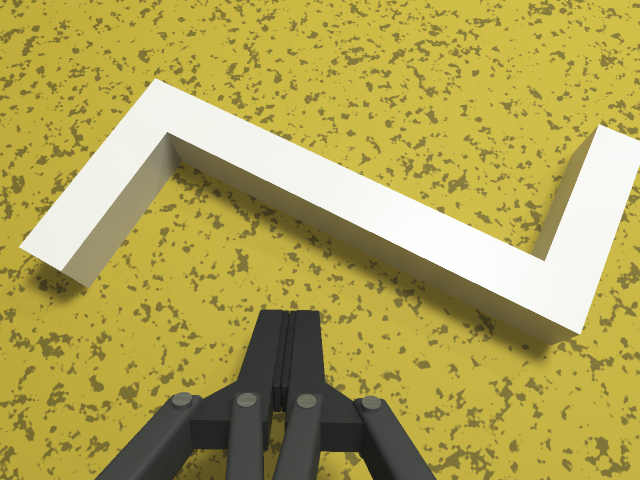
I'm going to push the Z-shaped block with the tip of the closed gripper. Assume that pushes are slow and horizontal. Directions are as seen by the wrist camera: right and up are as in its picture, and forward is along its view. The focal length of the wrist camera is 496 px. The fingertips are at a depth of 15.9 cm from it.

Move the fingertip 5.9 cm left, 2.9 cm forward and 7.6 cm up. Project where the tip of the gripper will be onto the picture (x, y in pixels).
(137, 109)

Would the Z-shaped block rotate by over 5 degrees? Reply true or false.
true
